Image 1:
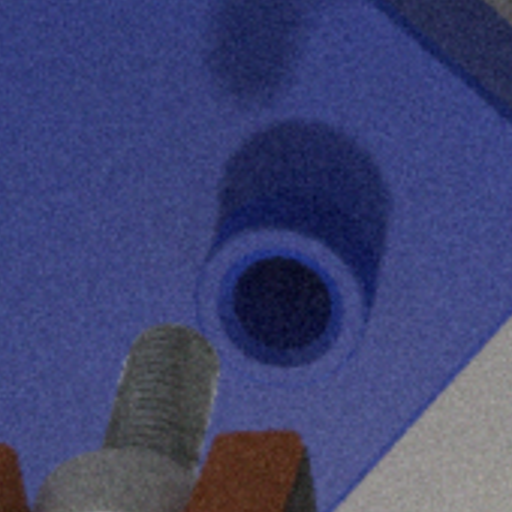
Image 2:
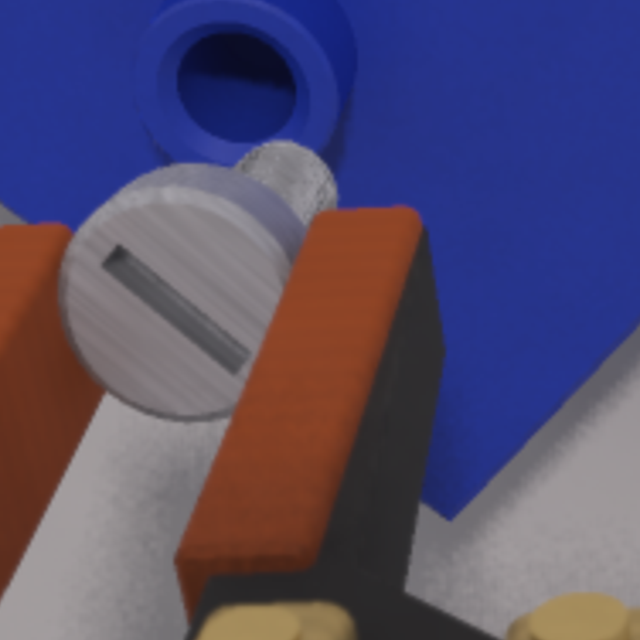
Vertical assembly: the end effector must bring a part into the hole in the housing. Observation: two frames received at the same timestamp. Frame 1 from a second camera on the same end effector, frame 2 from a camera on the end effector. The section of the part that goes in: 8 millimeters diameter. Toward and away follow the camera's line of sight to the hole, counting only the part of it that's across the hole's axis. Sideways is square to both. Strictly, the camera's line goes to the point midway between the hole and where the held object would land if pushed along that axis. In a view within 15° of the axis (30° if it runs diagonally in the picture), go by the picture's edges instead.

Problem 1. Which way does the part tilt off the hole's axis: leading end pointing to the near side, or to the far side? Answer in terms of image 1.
near side

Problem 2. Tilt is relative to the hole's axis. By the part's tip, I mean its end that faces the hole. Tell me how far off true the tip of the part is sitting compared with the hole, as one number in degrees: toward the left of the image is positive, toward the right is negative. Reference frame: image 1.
6°

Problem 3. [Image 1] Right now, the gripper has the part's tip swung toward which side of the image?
Left
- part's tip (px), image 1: [175, 359]
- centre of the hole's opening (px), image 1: [280, 309]
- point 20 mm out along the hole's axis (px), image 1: [245, 396]
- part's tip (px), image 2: [285, 193]
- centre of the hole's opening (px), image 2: [233, 94]
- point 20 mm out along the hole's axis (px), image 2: [176, 203]
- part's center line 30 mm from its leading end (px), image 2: [178, 308]
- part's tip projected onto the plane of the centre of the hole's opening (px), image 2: [322, 111]
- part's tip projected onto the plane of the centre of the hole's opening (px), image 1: [206, 294]

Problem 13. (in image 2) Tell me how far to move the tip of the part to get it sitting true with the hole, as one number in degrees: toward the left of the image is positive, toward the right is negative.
6°

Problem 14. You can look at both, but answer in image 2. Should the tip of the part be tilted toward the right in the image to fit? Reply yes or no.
no
